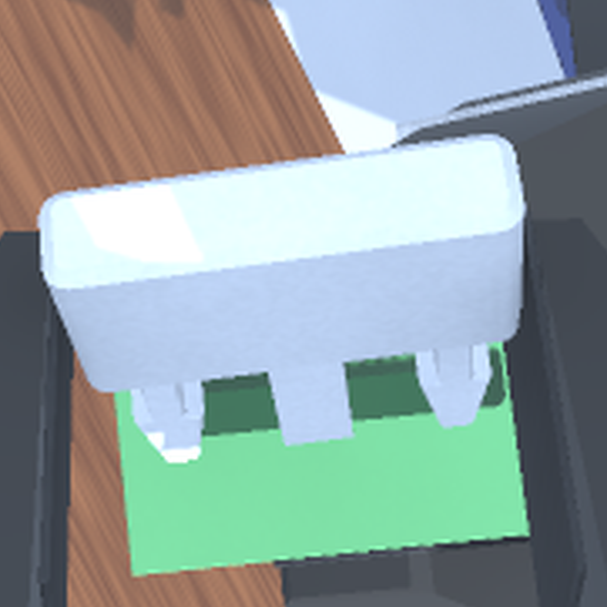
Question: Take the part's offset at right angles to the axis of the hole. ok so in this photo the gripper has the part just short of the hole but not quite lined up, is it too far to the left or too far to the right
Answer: too far to the left

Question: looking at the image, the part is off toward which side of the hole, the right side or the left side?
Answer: the left side

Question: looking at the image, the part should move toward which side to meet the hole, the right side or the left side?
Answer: the right side

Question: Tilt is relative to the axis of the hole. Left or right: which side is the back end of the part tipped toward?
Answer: Left

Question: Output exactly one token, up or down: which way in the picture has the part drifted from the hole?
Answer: down

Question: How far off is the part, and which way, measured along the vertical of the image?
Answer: 2 mm toward the bottom

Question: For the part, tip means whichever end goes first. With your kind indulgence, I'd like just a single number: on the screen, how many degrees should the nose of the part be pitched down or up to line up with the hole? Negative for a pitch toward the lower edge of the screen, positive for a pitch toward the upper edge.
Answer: +18°

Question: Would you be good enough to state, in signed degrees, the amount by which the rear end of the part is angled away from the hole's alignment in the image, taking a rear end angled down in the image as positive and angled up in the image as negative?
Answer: -18°

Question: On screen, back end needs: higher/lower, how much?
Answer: Lower, 18°

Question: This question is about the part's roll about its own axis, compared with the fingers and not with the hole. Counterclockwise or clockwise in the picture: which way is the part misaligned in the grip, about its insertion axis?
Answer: counterclockwise

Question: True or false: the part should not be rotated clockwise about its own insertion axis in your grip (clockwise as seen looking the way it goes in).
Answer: False
